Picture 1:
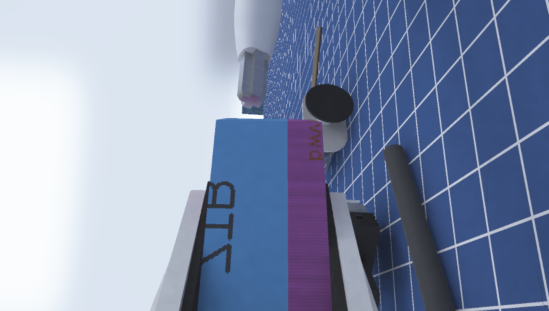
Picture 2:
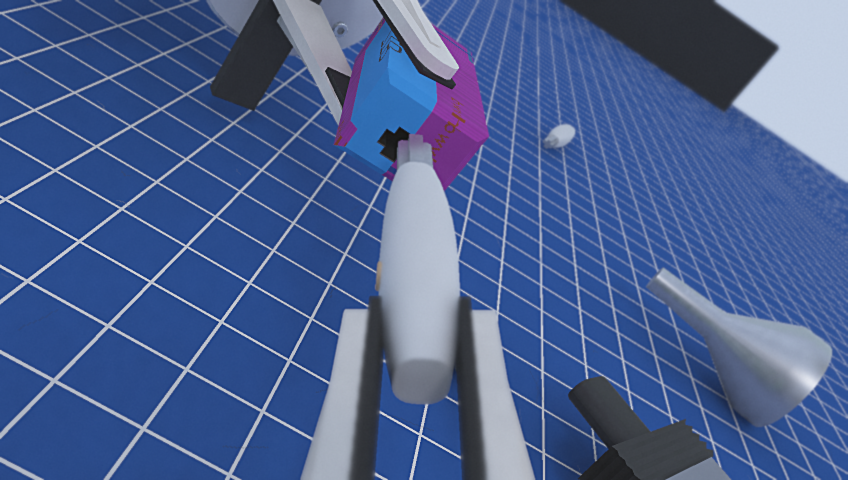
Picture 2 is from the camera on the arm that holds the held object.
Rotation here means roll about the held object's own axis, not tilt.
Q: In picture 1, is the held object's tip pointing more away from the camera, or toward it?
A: Toward
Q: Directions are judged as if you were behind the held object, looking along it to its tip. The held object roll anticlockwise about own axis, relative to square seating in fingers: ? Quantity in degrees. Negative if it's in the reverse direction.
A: -7
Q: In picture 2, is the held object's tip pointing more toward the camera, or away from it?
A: Away
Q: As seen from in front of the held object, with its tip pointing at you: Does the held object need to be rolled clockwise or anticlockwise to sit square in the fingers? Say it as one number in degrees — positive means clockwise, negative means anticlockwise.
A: 7
